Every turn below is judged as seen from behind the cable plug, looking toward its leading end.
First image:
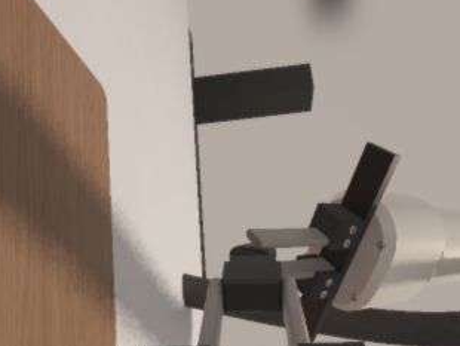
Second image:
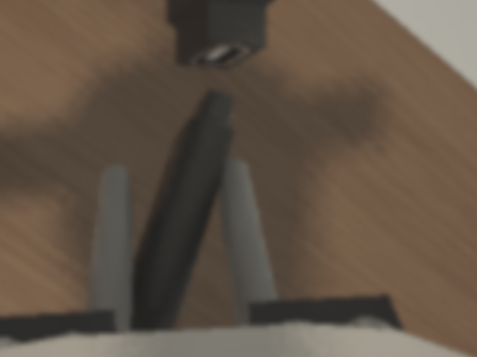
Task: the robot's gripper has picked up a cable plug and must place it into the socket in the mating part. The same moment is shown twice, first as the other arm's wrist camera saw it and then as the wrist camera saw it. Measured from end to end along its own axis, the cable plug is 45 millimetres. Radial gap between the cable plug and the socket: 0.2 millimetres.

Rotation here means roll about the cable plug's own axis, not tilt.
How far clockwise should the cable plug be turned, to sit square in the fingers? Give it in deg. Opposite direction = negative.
-14.3
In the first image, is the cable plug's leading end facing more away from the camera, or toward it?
Toward
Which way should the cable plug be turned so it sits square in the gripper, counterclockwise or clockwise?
Counterclockwise
